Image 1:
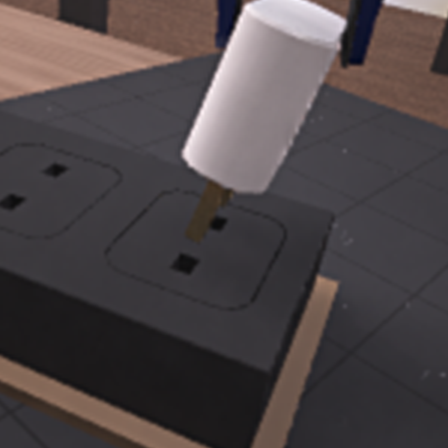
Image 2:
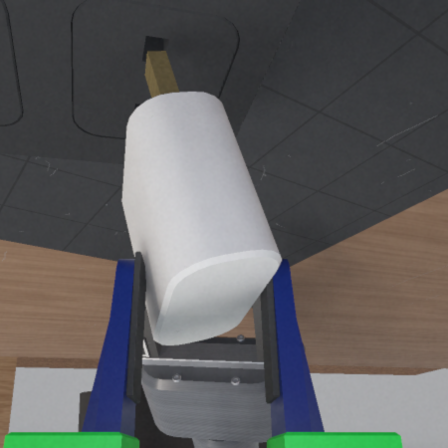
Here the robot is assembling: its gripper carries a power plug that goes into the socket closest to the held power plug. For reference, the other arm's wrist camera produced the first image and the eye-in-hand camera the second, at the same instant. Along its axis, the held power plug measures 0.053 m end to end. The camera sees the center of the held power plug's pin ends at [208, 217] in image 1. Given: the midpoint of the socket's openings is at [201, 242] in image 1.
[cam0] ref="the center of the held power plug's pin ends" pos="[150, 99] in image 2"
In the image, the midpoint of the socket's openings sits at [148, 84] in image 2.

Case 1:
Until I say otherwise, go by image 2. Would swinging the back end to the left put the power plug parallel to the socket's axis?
Yes
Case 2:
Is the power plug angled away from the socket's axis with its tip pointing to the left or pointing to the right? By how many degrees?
12° left
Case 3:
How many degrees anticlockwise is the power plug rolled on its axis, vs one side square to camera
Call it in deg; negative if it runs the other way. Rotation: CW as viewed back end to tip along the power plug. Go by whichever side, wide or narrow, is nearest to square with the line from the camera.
-17
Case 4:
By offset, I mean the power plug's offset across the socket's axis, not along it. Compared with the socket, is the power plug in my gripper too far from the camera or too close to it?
It's too close to the camera.
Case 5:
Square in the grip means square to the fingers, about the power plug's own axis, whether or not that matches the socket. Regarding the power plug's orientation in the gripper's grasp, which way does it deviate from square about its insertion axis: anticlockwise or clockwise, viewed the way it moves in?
Clockwise
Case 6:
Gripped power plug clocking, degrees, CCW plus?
-11°
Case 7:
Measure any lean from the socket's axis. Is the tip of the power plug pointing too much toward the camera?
No
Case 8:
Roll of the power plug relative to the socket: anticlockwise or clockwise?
Anticlockwise
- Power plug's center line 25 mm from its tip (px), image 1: [248, 130]
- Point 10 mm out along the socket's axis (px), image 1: [207, 207]
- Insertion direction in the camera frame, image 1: [-0.12, 0.88, 0.47]
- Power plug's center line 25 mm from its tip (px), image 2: [175, 185]
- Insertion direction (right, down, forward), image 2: [-0.05, -0.90, 0.42]
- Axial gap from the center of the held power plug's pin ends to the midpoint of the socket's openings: 0.0063 m
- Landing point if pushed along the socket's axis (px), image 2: [150, 79]
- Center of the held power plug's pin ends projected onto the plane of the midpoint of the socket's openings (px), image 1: [204, 238]
